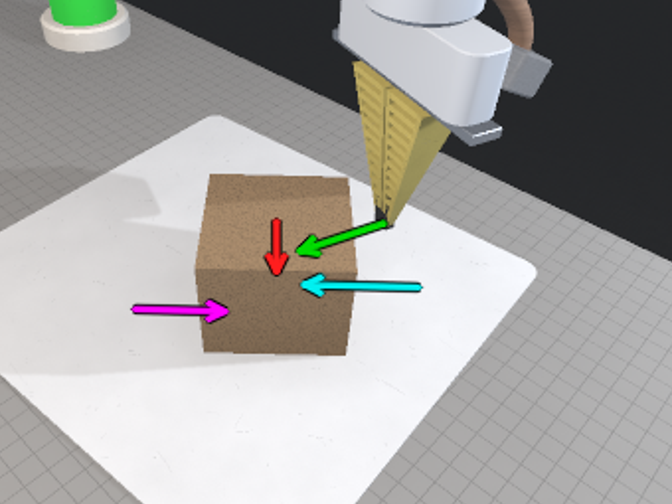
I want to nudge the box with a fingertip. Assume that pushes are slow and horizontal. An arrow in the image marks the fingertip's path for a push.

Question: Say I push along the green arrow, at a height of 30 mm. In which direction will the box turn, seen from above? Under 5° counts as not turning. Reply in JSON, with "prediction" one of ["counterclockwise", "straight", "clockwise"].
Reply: {"prediction": "counterclockwise"}
